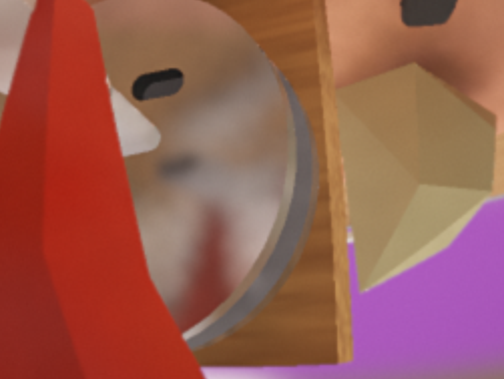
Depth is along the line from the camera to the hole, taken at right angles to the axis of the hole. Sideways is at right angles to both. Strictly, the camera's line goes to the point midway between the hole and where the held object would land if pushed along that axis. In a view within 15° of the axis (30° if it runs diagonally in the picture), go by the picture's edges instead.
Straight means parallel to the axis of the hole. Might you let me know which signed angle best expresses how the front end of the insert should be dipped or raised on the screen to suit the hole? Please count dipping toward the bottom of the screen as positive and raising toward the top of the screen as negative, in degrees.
-6°
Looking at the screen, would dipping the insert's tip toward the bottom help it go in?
No
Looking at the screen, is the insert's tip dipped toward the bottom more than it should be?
Yes
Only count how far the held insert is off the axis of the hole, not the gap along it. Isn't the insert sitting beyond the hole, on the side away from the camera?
No
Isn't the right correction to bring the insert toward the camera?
No
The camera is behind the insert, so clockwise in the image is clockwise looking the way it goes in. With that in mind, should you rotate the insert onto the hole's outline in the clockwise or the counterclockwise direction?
Rotate it in the clockwise direction.
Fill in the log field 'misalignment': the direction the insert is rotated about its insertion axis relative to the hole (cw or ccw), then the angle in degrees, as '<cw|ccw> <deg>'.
ccw 6
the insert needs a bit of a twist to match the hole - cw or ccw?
cw
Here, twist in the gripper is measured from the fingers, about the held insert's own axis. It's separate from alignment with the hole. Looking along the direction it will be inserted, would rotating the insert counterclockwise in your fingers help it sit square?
No
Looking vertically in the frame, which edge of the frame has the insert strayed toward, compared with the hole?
The bottom edge
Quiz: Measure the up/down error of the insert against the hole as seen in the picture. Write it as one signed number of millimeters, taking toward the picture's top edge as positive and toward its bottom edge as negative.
-12 mm
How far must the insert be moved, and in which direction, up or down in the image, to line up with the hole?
12 mm up
